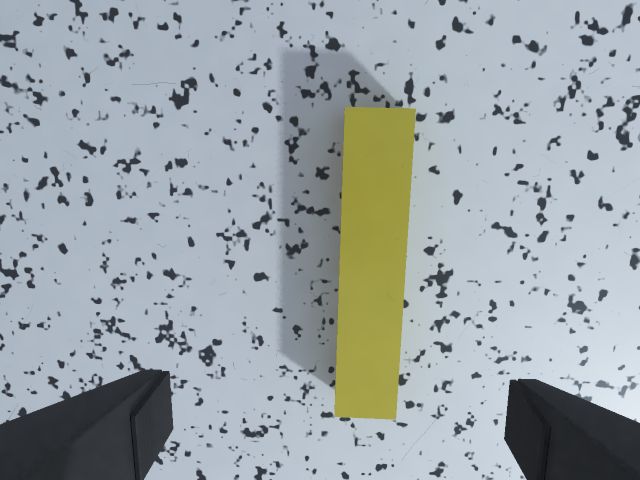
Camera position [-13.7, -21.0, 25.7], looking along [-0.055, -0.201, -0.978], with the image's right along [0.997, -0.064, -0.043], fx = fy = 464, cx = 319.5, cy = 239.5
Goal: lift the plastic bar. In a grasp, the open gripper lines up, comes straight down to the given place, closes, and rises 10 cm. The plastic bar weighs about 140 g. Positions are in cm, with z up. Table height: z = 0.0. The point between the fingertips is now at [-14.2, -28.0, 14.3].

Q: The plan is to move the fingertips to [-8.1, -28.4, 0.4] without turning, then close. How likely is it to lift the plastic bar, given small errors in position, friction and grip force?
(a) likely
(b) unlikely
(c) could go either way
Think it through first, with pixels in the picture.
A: Open fingertips: [365, 269] and [529, 271]
Their height above the table: 0.4 cm
Way in: a finger hits the plastic bar at [364, 297].
Answer: b

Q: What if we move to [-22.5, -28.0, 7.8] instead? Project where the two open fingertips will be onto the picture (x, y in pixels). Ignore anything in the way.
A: [32, 324] and [247, 329]

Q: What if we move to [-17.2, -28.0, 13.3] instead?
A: [84, 386] and [389, 394]

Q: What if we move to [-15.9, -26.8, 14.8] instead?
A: [95, 371] and [446, 380]
